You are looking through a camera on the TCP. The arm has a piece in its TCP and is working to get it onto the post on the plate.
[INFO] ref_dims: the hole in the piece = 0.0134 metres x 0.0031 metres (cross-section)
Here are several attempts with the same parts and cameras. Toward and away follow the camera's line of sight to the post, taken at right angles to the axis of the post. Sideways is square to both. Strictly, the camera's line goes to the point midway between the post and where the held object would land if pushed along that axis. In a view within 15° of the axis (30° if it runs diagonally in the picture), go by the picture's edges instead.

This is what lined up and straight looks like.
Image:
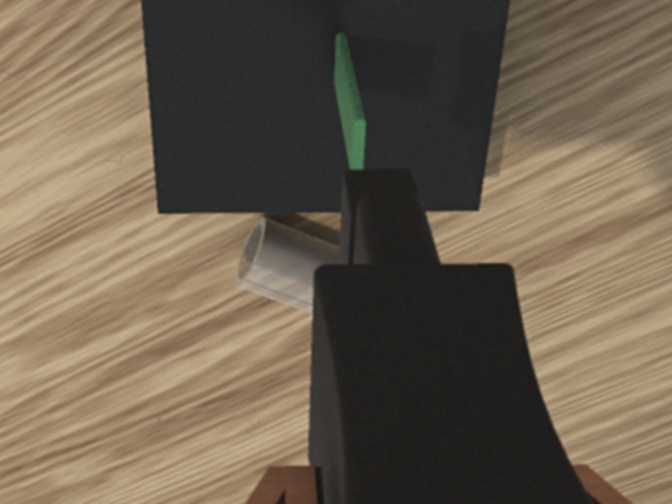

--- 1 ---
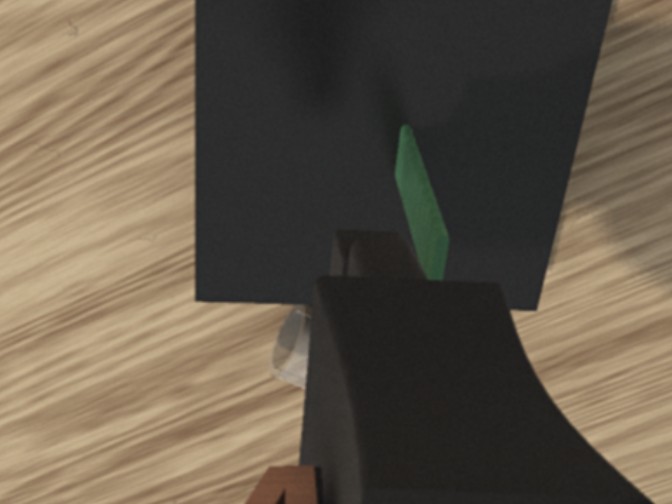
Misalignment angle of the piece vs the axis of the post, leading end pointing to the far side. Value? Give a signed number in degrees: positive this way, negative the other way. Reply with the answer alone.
10

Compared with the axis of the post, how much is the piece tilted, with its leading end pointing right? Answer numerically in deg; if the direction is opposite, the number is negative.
-4

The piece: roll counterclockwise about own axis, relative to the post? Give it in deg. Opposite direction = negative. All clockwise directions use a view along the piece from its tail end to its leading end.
-1

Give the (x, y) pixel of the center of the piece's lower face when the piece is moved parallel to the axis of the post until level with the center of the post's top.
[358, 276]

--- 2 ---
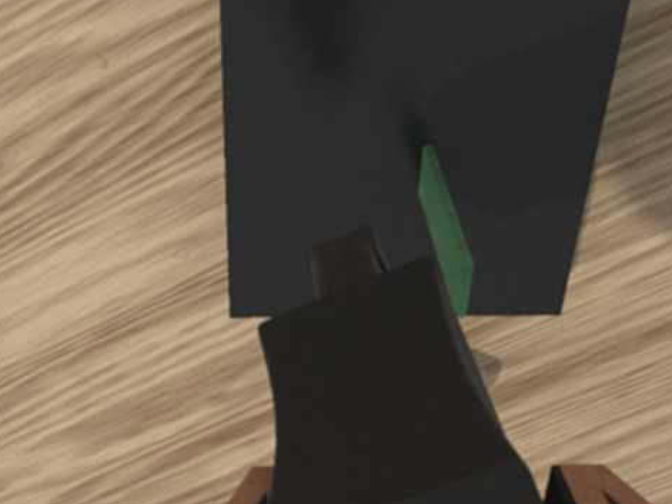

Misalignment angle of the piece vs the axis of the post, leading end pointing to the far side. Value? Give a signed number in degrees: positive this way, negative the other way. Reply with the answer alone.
12

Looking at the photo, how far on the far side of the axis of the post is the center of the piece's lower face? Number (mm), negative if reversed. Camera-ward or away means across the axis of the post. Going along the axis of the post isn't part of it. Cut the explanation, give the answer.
-11

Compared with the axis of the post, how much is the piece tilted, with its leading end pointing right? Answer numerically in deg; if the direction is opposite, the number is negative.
-3

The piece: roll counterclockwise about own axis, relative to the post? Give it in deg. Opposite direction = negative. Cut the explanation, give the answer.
24

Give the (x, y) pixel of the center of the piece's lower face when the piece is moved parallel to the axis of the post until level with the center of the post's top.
[359, 263]

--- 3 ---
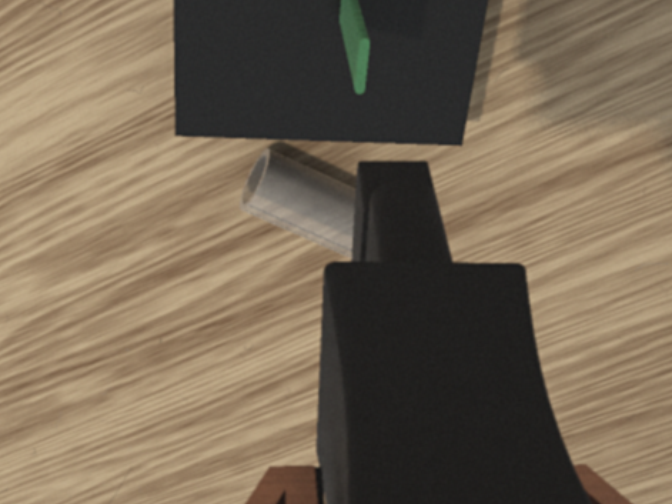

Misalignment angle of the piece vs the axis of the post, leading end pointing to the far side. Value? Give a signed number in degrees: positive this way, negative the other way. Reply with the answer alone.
-1

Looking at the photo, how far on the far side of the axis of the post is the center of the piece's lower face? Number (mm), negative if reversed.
0

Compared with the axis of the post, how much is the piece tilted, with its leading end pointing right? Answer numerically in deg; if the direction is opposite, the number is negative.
2

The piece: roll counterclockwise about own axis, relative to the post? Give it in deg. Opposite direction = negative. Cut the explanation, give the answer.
3

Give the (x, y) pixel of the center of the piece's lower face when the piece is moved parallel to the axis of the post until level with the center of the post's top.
[353, 70]

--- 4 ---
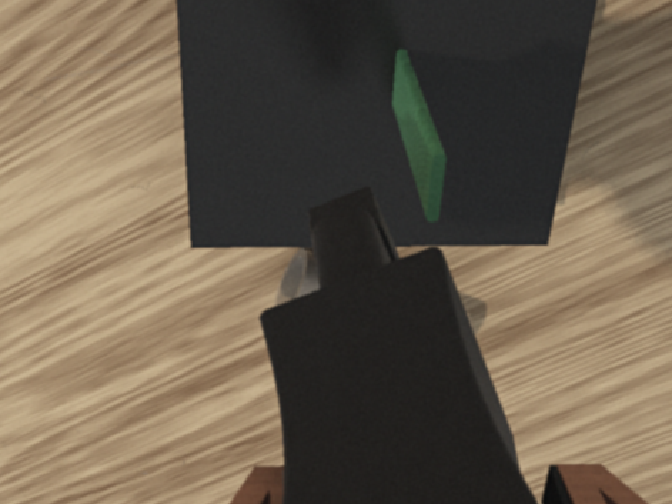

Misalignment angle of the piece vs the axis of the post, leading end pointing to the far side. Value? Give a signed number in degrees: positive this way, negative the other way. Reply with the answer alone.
4

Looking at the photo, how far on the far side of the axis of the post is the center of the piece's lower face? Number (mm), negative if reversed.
6

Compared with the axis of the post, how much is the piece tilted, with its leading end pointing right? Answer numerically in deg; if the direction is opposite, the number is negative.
-2

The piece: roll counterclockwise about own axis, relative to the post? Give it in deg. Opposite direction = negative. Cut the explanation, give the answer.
23

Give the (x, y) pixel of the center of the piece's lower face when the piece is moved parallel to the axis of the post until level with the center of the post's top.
[359, 241]

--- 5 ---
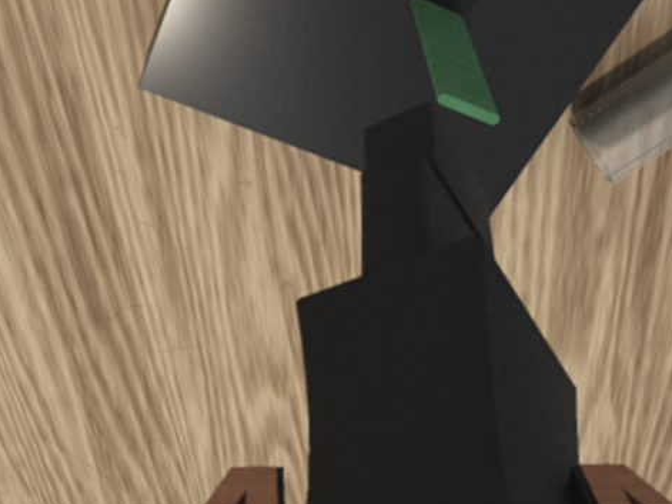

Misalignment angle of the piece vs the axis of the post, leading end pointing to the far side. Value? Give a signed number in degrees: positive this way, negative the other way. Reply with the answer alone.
-7

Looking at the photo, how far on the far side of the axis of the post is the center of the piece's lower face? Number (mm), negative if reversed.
-10

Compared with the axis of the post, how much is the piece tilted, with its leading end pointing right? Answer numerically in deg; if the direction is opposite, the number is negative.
6

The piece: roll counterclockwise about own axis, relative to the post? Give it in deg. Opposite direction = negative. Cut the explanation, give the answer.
-35

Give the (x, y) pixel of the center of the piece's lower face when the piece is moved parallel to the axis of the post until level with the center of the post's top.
[406, 75]
